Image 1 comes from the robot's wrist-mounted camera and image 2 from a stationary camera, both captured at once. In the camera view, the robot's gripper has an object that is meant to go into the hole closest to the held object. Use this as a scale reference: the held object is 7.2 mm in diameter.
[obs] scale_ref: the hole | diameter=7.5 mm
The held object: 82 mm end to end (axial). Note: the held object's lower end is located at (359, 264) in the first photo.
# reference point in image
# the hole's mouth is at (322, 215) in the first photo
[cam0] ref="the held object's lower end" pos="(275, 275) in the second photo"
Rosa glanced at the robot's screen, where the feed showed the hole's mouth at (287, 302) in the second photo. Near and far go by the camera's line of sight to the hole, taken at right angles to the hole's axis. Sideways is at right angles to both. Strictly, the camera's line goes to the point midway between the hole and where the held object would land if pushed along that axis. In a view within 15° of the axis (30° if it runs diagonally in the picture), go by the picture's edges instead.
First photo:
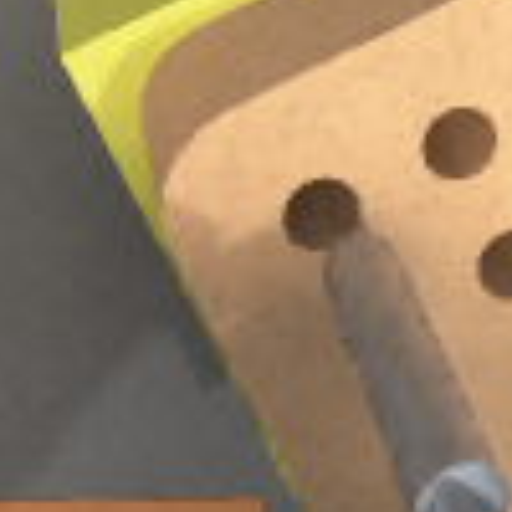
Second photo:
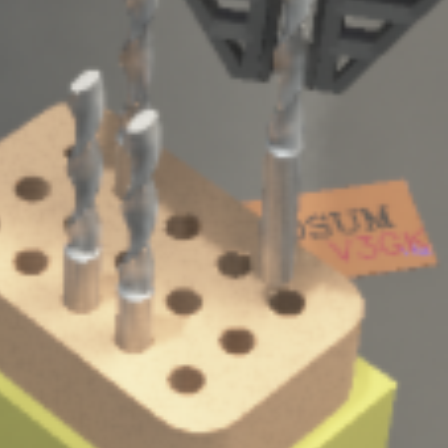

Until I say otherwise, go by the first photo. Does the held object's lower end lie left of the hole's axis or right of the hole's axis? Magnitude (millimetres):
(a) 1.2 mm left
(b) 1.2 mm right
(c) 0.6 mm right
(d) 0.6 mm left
b
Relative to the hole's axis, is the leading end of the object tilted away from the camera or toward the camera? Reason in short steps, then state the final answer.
If it were straight, the object would be seen about 29° from end-on
It's seen about 31° from end-on
Its back end leans 31 - 29 = 2° away from the camera, so its leading end points toward the camera
Final answer: Toward
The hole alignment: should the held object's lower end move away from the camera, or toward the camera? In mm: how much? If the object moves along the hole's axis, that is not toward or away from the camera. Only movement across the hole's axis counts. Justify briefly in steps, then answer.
The first photo: leading end at (359, 264), hole at (322, 215)
The second photo: leading end at (275, 275), hole at (287, 302)
Let g be the gap along the axis, d the offset away from the first photo's camera, and s the offset to the right in the first photo
s ≈ 1.2 mm
In the first photo it looks 5.4 mm out along the axis: 0.45 g + 0.89 d - 0.01 s = 5.4
In the second photo it looks 5.0 mm out along the axis: 0.66 g + 0.47 d - 0.58 s = 5.0
Solving: g = 6.7 mm, d = 2.7 mm
Final answer: Toward, 2.7 mm
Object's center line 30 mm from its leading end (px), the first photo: (441, 458)
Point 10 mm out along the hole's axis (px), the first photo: (343, 262)
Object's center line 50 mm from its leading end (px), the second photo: (288, 89)
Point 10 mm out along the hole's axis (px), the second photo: (290, 269)
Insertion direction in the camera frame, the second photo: [-0.03, 0.67, 0.75]
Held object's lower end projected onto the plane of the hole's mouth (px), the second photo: (273, 298)
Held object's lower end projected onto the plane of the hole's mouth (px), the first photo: (345, 232)
